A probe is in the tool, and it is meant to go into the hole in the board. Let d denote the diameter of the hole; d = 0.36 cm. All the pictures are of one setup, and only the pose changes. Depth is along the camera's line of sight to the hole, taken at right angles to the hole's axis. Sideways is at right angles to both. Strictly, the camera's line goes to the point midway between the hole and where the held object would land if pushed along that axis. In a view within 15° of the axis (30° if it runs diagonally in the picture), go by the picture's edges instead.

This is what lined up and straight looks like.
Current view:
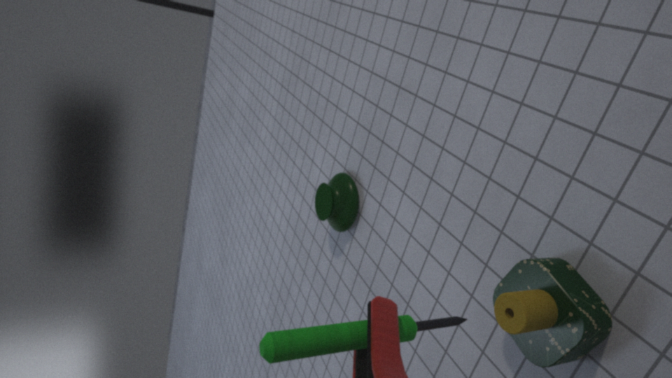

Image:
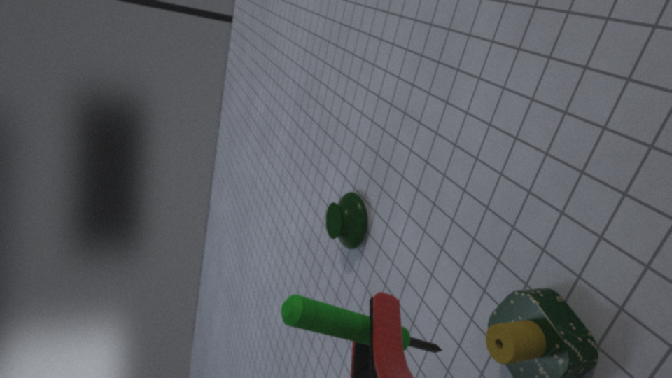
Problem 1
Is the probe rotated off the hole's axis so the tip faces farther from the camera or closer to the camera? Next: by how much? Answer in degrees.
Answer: farther, 23°

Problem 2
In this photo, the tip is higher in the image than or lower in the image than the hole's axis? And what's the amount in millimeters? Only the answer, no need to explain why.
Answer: higher, 1.1 mm

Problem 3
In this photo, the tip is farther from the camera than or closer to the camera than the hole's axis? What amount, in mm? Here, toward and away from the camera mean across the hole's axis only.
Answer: closer, 2.4 mm

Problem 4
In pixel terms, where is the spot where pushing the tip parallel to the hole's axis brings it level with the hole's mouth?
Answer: (502, 340)

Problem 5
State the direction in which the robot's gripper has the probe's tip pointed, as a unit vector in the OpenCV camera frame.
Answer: [0.68, 0.38, 0.62]

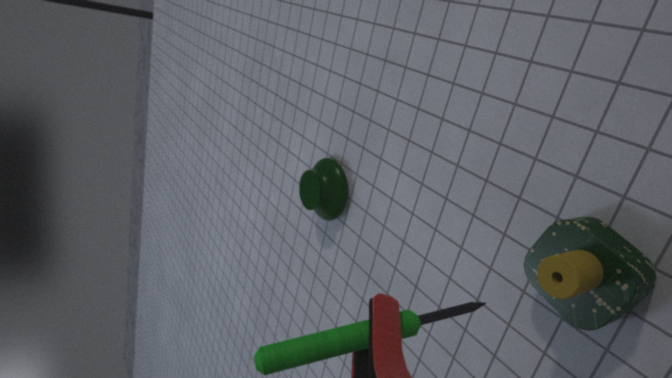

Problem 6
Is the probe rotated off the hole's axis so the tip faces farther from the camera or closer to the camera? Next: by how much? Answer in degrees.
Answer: closer, 26°

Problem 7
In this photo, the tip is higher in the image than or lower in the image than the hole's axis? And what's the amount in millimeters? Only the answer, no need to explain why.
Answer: lower, 1.1 mm

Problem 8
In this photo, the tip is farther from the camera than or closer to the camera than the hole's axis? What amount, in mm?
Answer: farther, 7.6 mm

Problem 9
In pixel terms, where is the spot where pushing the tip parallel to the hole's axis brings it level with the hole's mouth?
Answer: (538, 287)

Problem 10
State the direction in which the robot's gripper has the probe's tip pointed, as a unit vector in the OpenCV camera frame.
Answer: [0.97, -0.19, 0.17]

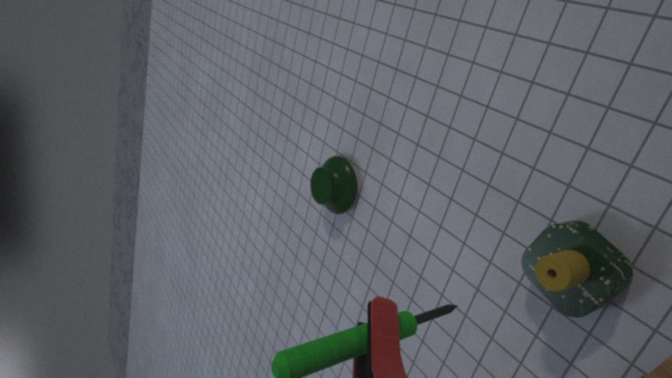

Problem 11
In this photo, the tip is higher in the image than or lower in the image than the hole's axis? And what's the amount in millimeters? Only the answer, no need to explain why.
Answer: lower, 0.1 mm

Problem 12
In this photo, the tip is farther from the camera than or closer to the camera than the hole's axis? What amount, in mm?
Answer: farther, 8.4 mm

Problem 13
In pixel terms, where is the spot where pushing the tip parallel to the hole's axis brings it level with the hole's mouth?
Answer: (532, 280)

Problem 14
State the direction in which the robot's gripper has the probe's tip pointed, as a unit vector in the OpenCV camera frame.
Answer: [0.80, -0.06, 0.60]

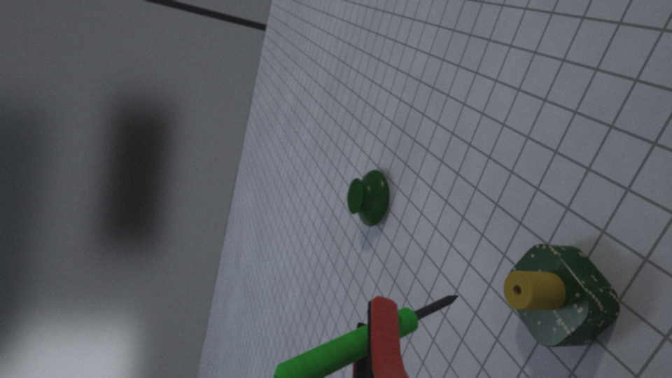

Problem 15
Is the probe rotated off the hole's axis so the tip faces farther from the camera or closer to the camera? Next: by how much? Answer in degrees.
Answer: farther, 11°

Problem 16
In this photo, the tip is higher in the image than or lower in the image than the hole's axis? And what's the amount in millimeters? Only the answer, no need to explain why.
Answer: lower, 2.1 mm

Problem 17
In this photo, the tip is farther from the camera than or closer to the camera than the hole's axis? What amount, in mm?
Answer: closer, 2.1 mm

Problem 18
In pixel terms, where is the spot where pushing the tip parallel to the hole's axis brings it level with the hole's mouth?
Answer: (522, 296)

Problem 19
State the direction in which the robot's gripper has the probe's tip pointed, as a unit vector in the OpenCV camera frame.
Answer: [0.79, -0.16, 0.59]

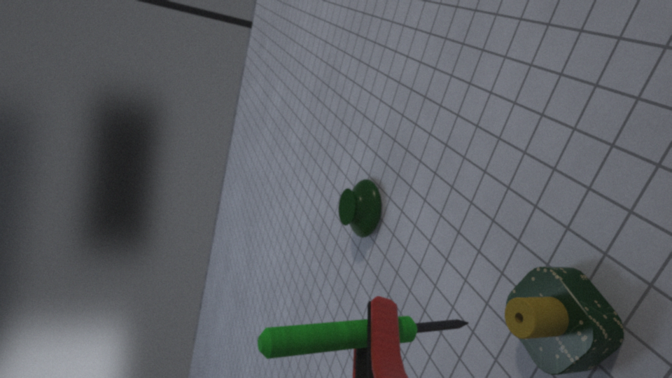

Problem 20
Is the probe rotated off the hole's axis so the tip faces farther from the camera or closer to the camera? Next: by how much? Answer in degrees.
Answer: farther, 2°

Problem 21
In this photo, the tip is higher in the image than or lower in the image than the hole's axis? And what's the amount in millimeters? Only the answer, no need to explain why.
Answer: lower, 0.7 mm

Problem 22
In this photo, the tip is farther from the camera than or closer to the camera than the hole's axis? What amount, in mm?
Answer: closer, 2.7 mm

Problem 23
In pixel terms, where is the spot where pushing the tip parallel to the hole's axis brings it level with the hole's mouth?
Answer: (525, 319)

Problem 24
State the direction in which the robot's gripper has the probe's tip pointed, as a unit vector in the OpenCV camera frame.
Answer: [0.89, 0.06, 0.45]

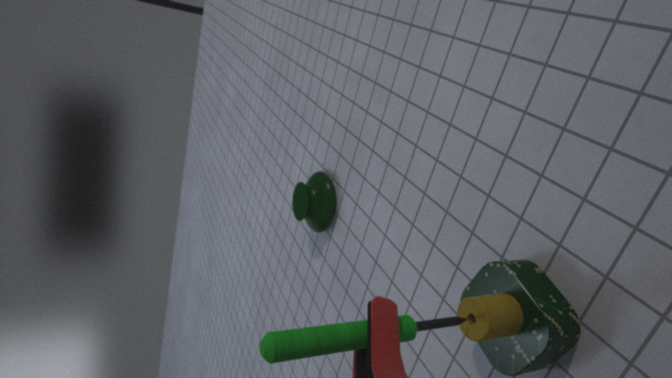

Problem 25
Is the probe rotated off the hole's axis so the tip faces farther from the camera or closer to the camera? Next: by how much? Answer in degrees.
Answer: 0°

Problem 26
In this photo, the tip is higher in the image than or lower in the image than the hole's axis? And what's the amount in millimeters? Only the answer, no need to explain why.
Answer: higher, 0.1 mm

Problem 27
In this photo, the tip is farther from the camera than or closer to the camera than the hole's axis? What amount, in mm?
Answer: closer, 0.1 mm

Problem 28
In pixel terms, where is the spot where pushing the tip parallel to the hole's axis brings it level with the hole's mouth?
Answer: (471, 318)

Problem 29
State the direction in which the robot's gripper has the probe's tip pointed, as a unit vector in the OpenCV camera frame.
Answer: [0.88, 0.04, 0.48]
